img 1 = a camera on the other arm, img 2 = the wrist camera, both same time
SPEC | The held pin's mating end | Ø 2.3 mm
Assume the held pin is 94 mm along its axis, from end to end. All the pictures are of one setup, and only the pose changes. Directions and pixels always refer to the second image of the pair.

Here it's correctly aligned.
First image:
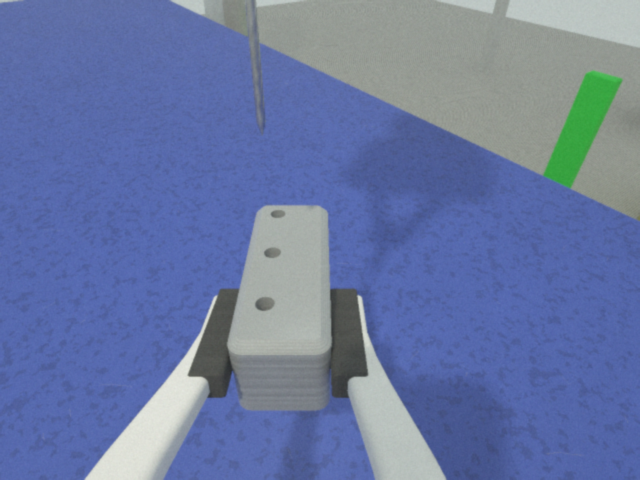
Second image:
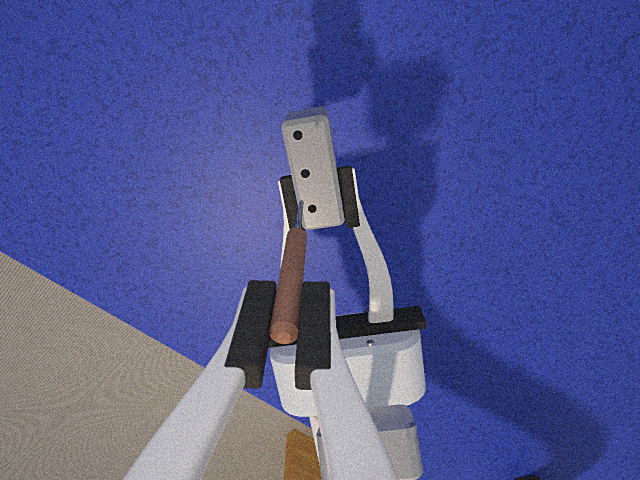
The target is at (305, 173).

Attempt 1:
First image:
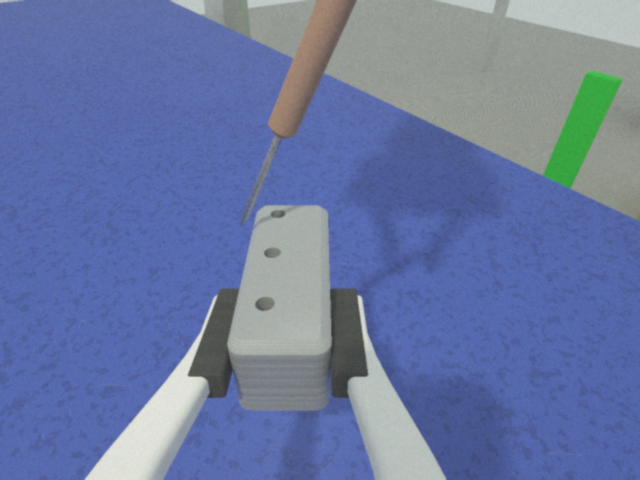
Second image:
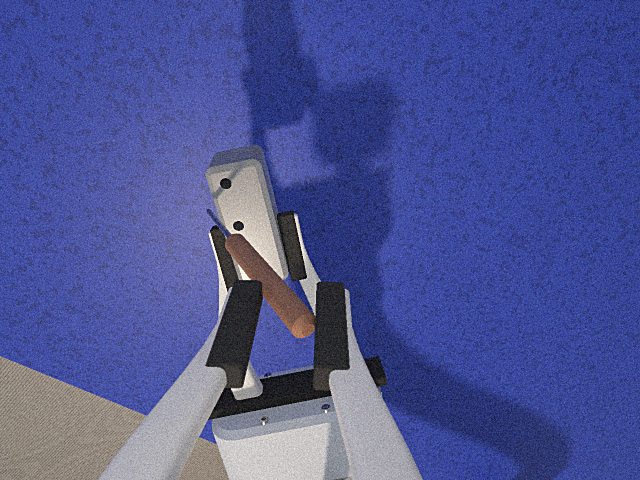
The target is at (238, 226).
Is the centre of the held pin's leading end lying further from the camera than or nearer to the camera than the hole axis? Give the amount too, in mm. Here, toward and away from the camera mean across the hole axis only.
4.9 mm nearer
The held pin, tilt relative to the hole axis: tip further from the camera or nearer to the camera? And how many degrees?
9° further
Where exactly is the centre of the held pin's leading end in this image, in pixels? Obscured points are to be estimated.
(206, 209)
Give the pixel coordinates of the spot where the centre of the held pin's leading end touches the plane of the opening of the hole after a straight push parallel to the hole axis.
(207, 207)
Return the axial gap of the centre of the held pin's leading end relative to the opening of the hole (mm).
1.6

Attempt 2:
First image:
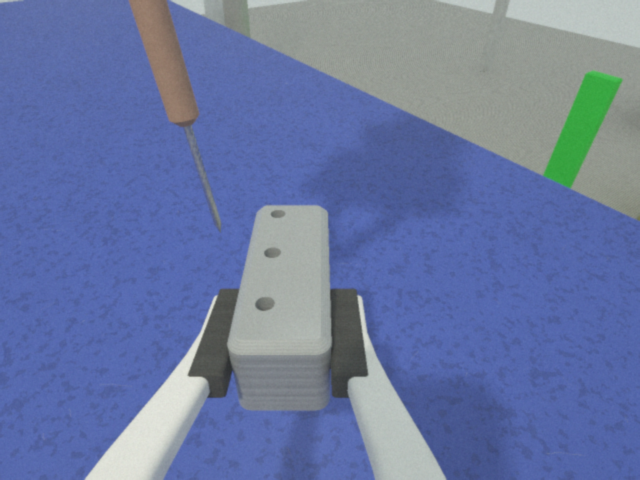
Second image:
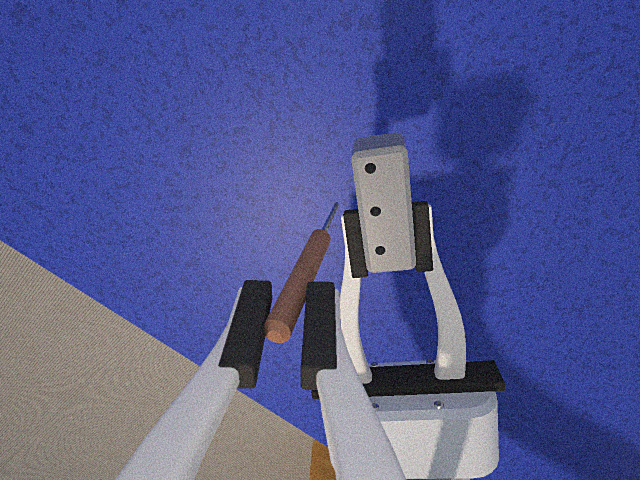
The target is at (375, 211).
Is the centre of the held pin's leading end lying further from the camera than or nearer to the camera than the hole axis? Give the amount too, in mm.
4.8 mm nearer
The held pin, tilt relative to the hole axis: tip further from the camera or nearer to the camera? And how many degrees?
0°
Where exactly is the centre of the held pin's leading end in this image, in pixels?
(337, 202)
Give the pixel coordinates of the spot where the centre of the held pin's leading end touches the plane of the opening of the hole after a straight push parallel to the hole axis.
(337, 200)
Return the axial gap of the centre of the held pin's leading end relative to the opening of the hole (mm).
1.8

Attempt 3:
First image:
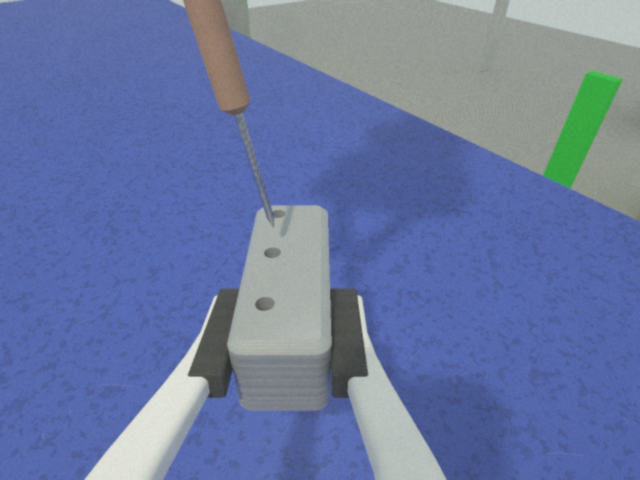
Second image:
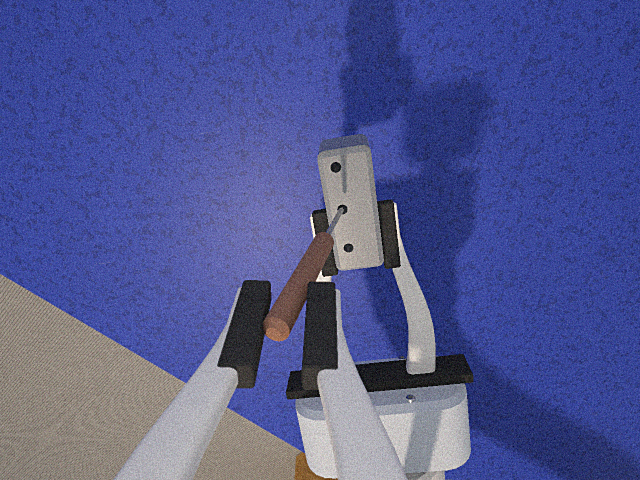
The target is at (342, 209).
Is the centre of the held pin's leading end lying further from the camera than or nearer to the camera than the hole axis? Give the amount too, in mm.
3.6 mm nearer
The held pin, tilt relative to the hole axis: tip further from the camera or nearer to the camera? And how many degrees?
1° further
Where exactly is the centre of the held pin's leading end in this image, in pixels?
(342, 207)
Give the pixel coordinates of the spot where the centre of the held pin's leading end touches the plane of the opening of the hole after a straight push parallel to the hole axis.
(342, 202)
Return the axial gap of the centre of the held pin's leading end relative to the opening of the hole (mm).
6.6
